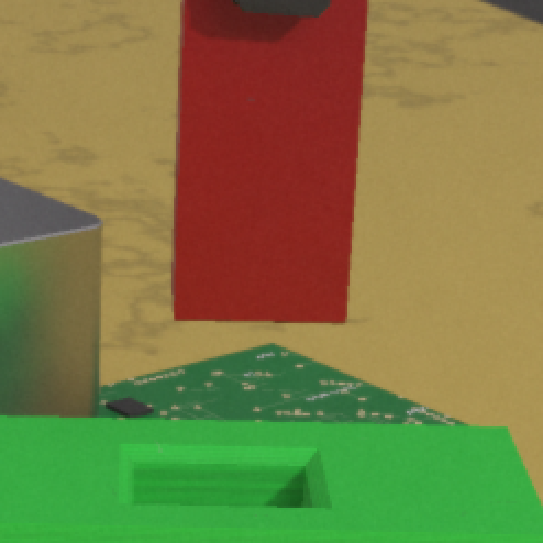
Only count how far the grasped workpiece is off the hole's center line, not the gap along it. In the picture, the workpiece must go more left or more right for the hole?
More left

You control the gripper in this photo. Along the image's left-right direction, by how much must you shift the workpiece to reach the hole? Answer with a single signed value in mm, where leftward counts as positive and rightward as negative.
+3.5 mm
